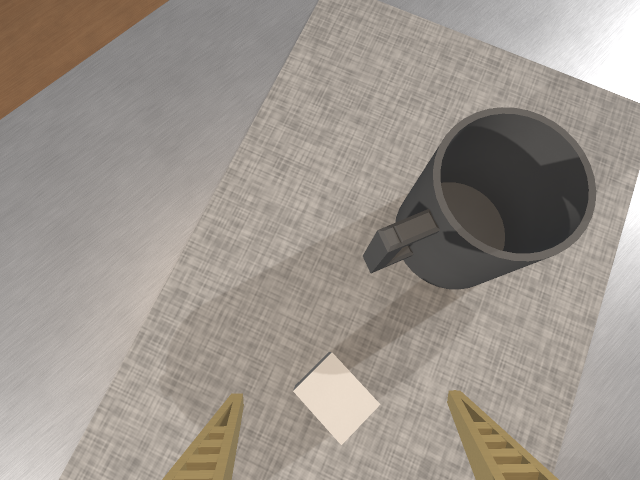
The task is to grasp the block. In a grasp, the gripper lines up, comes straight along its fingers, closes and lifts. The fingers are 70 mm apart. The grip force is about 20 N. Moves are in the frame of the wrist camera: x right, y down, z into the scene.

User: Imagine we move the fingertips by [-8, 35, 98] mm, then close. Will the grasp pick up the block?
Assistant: Yes

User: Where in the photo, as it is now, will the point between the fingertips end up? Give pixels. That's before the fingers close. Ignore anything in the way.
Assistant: [320, 397]
